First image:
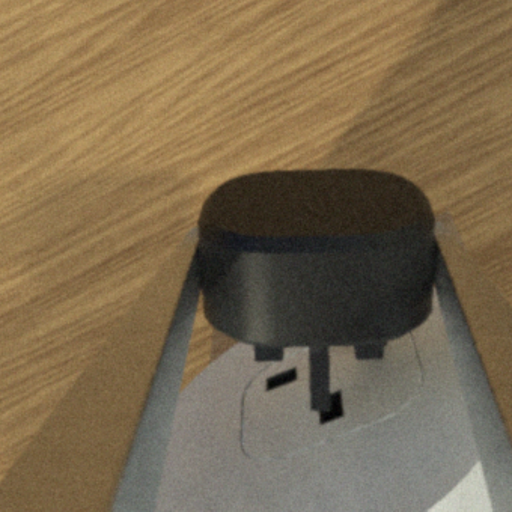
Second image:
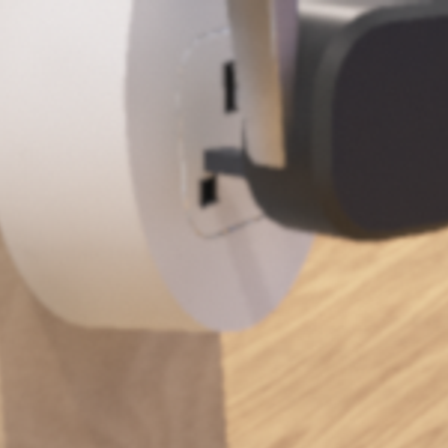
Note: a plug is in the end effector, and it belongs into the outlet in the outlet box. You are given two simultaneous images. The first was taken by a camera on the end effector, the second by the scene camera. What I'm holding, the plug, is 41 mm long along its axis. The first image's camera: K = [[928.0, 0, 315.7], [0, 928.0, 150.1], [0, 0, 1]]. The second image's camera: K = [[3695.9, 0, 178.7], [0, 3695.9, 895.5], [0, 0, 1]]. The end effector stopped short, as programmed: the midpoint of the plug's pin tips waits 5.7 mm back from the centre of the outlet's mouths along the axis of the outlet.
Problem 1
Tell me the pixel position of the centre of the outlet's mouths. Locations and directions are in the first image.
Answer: [328, 386]
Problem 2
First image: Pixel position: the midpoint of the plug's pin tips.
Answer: [319, 380]
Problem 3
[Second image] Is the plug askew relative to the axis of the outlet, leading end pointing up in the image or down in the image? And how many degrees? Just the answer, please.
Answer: Up, 5.4 deg
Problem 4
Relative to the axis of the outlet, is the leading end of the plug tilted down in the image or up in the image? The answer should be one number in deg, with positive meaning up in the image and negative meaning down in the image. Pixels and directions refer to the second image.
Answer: 5.4
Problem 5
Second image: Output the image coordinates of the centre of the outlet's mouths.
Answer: [232, 128]
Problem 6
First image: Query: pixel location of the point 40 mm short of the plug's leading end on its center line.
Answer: [315, 204]
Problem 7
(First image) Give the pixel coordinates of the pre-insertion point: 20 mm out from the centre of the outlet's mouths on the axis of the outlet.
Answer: [292, 313]
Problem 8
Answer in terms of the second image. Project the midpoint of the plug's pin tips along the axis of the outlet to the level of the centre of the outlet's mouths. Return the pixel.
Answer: [230, 98]
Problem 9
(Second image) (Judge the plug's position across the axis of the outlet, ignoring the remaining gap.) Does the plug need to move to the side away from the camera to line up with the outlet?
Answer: Yes
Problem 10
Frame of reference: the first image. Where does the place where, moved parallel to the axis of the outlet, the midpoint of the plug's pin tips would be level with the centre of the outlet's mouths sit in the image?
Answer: [329, 401]
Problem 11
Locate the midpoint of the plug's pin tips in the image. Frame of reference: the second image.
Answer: [258, 99]
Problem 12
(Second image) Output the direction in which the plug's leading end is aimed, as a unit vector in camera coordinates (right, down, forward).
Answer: [-0.66, -0.26, 0.71]
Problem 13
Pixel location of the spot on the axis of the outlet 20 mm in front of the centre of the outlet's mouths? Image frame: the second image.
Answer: [331, 130]
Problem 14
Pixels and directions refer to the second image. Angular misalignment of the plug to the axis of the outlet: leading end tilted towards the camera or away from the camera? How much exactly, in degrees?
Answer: Away, 20.9 deg
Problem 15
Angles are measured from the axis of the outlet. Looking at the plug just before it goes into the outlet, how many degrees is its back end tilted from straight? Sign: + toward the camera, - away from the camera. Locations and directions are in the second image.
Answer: +20.9°
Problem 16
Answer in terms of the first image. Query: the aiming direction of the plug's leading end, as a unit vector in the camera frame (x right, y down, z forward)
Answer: [0.02, 0.95, 0.31]
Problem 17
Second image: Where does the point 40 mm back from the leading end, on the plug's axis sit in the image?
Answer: [413, 122]
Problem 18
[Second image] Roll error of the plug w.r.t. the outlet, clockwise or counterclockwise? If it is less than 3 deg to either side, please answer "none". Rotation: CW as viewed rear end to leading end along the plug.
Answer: none
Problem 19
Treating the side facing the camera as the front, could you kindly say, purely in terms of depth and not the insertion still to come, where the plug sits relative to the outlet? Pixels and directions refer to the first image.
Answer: In front of it
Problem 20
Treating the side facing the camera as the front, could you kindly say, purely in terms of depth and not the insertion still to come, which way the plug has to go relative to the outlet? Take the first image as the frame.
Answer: Toward the back
